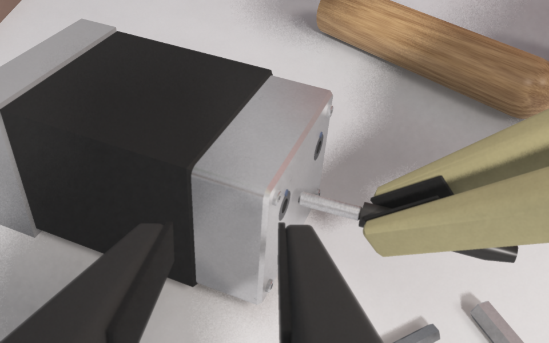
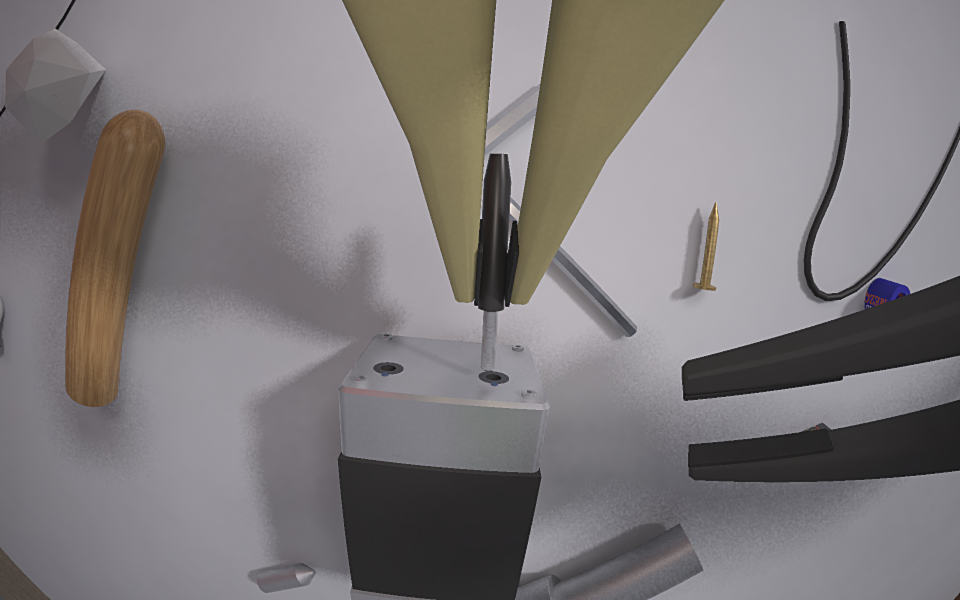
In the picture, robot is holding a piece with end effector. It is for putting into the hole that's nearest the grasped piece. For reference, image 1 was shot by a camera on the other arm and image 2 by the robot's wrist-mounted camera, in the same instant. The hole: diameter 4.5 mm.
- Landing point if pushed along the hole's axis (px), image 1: [287, 194]
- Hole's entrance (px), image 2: [493, 377]
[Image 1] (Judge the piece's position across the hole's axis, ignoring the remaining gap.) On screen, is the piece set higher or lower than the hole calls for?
higher
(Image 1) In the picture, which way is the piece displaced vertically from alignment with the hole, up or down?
Up
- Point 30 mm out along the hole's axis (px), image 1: [387, 238]
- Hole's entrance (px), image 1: [284, 205]
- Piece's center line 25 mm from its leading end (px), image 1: [386, 220]
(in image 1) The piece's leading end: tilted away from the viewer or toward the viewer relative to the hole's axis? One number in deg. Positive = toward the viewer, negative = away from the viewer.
+0.7
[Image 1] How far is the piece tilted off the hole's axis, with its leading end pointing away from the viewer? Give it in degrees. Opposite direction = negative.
-0.7
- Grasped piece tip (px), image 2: [487, 369]
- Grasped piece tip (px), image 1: [299, 197]
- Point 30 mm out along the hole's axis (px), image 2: [504, 275]
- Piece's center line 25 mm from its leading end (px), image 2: [492, 282]
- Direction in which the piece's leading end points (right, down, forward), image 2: [-0.04, 0.96, 0.26]
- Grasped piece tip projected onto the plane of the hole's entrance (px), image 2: [486, 380]
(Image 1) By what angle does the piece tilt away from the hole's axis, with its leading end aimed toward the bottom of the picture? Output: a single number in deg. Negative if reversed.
+2.7
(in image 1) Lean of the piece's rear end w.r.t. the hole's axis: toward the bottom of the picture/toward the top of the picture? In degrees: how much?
Up, 2.7 degrees
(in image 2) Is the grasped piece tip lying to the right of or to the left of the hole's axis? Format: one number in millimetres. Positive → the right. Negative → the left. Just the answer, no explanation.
-2
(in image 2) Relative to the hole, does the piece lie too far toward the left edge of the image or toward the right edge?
It lies too far toward the left edge.
